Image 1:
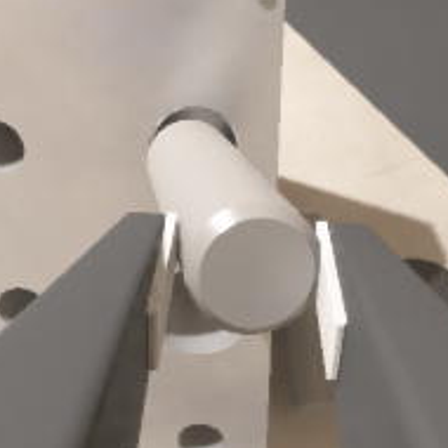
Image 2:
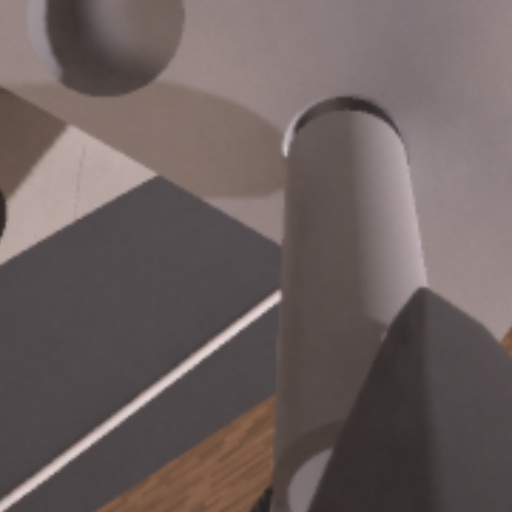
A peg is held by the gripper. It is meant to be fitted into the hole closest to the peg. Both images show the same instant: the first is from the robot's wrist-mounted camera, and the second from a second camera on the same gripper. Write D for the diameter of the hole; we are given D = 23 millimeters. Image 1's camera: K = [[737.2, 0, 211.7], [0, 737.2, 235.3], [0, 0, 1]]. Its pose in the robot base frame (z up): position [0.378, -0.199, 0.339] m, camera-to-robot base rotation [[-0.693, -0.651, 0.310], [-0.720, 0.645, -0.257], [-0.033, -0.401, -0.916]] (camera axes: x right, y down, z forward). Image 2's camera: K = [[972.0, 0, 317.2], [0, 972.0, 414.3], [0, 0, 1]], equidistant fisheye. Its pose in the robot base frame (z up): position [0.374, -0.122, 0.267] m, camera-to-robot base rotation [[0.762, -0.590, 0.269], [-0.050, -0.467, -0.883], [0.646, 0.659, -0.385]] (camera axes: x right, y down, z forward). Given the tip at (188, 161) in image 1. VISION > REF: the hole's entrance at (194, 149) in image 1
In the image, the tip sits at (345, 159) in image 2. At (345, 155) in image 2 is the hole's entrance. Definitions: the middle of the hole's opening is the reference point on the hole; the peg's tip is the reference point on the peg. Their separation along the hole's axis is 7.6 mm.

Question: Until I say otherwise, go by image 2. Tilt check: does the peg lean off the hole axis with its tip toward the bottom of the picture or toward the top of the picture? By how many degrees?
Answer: 16° up

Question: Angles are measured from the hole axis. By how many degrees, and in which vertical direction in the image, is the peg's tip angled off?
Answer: 16° up

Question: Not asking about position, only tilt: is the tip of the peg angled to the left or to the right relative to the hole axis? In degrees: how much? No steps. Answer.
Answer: 5° left

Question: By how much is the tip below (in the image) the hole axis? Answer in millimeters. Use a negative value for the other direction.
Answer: -1

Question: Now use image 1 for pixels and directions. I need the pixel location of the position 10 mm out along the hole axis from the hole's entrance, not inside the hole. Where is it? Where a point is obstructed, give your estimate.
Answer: (192, 165)

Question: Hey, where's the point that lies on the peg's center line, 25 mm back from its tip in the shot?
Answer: (202, 183)

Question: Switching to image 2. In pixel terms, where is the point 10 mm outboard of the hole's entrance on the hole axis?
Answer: (342, 165)

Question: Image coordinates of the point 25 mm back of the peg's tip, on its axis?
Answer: (350, 229)

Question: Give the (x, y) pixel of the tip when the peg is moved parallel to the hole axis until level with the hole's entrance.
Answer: (348, 151)

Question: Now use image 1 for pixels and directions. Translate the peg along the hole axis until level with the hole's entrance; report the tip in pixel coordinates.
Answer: (191, 149)
